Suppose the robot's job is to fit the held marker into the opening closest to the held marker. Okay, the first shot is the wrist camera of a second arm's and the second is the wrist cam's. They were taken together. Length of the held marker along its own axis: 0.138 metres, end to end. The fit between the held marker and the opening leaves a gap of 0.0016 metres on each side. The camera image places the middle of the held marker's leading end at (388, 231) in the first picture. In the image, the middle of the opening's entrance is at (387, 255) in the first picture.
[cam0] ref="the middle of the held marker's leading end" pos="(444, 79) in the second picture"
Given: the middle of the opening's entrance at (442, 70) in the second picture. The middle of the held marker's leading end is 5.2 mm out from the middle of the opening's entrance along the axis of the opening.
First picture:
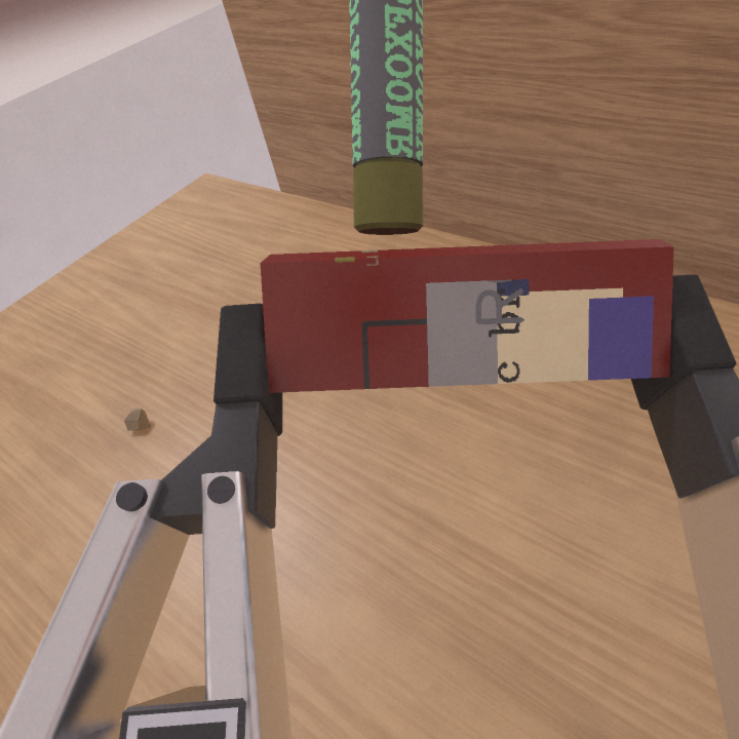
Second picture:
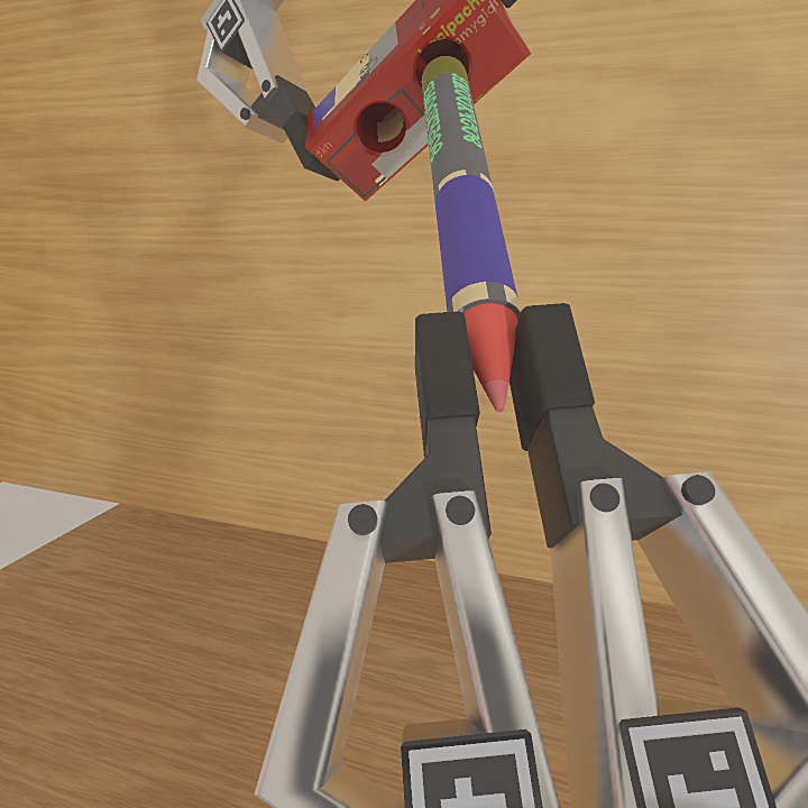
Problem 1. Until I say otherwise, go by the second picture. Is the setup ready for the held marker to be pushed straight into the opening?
Yes. It's lined up and straight, so guide it straight in.
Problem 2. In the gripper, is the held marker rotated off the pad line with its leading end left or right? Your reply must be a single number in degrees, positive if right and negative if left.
3
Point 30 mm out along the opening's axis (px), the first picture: (382, 111)
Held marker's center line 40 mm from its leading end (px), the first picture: (386, 34)
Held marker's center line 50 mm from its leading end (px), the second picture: (457, 157)
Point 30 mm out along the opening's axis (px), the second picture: (452, 112)
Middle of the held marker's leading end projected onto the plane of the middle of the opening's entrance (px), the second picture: (442, 73)
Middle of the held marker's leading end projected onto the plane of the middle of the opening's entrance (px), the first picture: (389, 255)
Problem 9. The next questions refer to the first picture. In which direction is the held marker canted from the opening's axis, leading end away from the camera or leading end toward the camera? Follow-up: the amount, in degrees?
Away, 1°
